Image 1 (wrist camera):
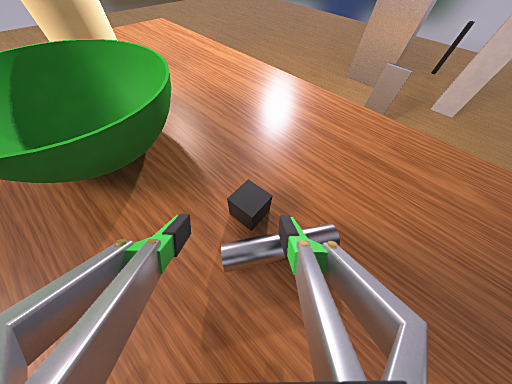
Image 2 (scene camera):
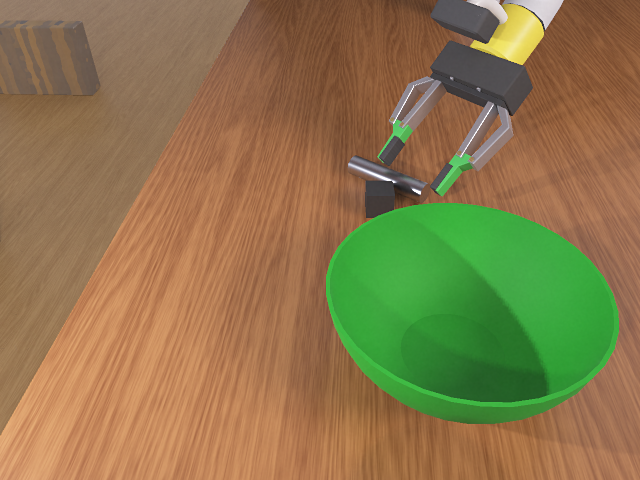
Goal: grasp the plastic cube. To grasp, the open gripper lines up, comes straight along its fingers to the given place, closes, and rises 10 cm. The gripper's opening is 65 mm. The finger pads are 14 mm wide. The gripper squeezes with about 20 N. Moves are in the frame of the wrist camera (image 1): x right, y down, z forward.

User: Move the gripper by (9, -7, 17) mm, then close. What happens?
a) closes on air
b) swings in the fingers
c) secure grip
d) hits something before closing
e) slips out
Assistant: e
